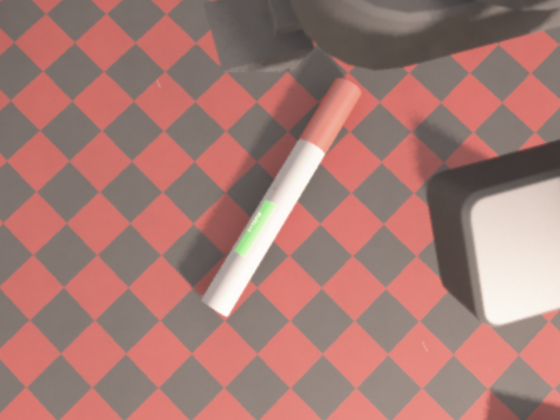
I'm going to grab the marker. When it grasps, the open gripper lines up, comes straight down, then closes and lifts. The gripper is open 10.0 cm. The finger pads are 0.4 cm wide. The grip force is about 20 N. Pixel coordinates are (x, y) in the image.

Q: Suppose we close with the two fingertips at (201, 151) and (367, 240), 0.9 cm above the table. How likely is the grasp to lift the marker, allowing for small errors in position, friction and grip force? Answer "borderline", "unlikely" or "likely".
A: borderline
